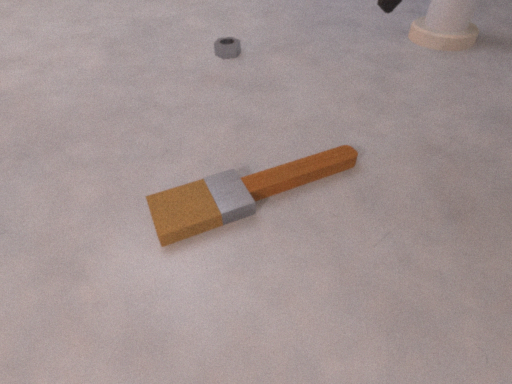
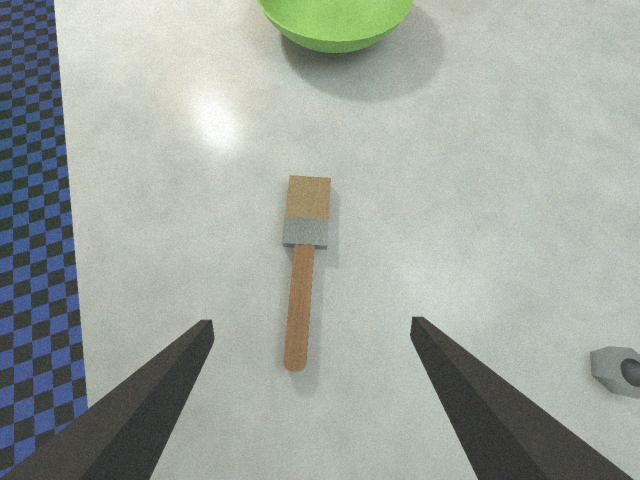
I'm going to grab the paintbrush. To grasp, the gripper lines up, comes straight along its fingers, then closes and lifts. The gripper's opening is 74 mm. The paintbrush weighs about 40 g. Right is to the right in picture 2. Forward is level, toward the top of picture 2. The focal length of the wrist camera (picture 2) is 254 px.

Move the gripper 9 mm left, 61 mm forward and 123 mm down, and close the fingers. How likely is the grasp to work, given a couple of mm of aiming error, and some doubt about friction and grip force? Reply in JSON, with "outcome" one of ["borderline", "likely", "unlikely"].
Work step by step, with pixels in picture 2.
Open fingertips: [263, 255] and [345, 255]
Their height above the table: 8 mm
Way in: clear.
The fingers overlap it by 9 mm from their tips.
Width at the pads: 18 mm
Once gripped, the pads press on it head-on.
Weight: about 40 g
Center of mass: [304, 247]
The pads can hold that.
Answer: {"outcome": "likely"}
